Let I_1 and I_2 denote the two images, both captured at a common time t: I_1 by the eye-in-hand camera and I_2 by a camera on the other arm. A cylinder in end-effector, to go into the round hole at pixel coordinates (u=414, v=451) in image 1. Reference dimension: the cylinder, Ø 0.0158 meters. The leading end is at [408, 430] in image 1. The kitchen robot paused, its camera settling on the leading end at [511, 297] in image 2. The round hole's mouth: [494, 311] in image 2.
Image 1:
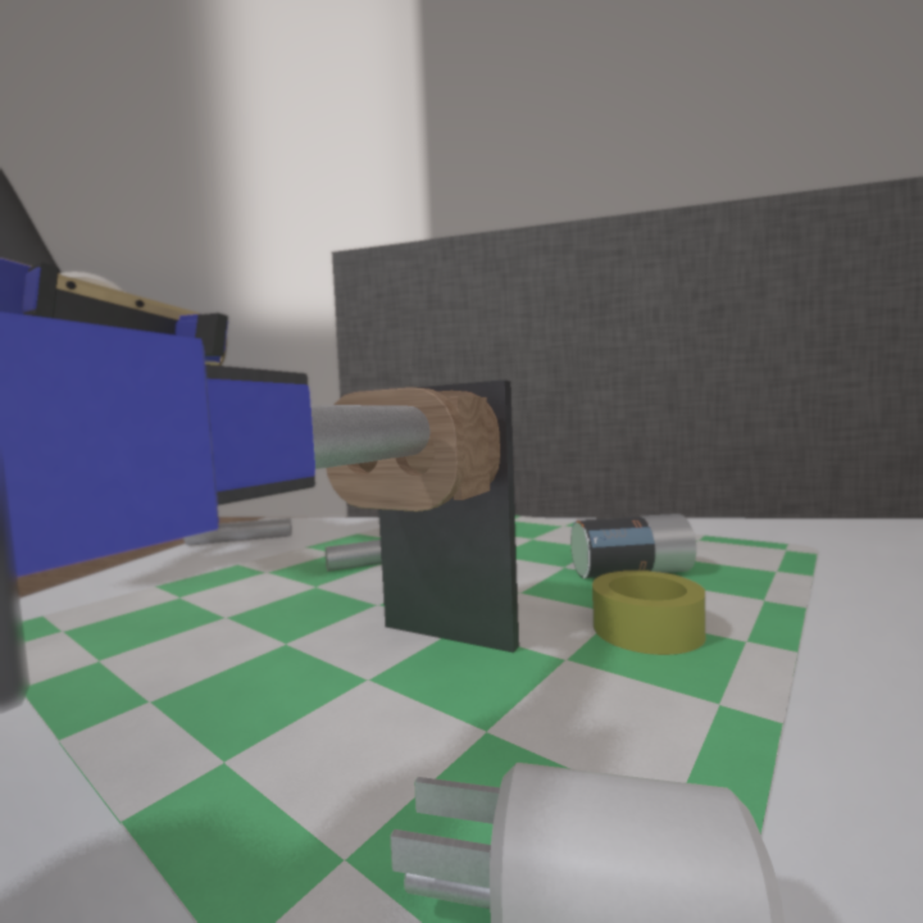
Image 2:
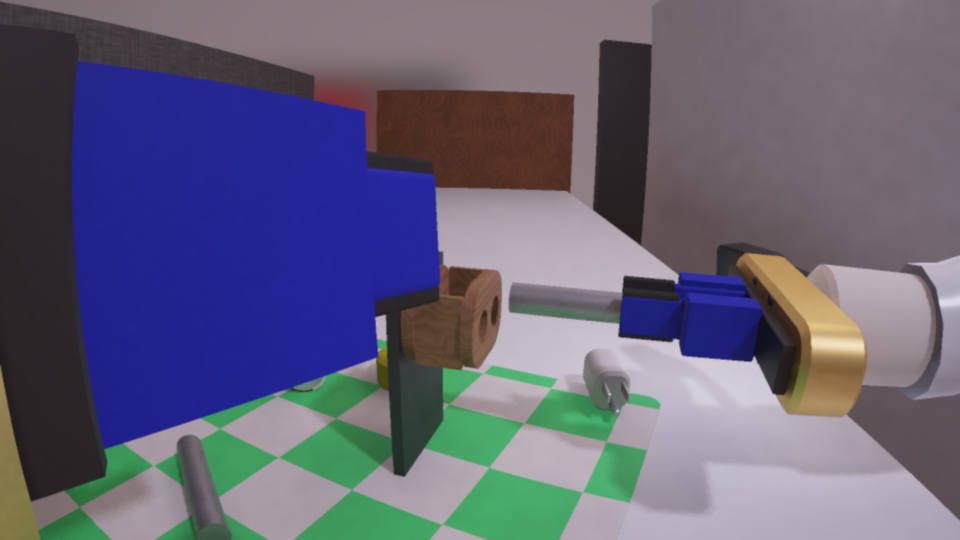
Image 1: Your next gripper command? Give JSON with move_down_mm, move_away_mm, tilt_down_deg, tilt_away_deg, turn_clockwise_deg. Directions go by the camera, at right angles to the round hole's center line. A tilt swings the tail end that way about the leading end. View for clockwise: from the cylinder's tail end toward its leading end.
{"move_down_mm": 6.9, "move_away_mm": 4.1, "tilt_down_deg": 0, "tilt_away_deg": 0, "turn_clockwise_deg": 0}
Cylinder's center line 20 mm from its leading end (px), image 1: [368, 433]
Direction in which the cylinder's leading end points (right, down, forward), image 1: [0.47, -0.09, 0.88]
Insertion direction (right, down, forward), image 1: [0.47, -0.09, 0.88]
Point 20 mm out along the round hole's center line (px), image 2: [533, 315]
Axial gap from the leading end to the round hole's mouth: 7.8 mm
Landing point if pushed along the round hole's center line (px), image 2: [496, 295]
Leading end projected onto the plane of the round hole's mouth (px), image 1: [422, 430]
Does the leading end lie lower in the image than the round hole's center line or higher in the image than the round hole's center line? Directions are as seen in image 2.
Higher
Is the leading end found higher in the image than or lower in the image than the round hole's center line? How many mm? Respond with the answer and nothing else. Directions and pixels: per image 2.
8.0 mm higher
